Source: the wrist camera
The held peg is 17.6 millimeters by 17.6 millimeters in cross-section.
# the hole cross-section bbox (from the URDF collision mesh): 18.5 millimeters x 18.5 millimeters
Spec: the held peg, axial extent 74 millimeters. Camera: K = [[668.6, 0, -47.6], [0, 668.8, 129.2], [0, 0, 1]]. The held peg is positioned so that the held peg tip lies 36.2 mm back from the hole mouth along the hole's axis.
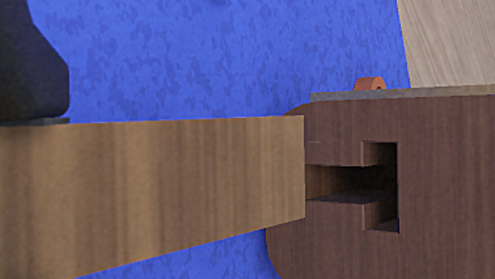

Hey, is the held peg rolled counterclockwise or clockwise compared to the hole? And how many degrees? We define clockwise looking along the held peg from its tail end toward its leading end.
0.0°

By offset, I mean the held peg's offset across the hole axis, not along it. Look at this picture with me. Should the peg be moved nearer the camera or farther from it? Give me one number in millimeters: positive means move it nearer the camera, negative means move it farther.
+1.0 mm

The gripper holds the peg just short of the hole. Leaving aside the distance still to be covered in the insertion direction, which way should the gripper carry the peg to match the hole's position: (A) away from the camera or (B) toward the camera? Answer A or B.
B

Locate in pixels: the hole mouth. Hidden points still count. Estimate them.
[347, 184]

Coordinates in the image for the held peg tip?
[254, 164]

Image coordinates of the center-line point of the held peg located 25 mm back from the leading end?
[178, 174]

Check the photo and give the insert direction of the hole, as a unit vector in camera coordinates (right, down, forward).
[0.77, -0.03, 0.64]

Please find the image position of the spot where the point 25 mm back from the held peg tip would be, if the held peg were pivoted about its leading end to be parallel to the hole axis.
[178, 174]

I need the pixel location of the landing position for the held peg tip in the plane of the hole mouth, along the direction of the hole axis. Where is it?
[334, 154]
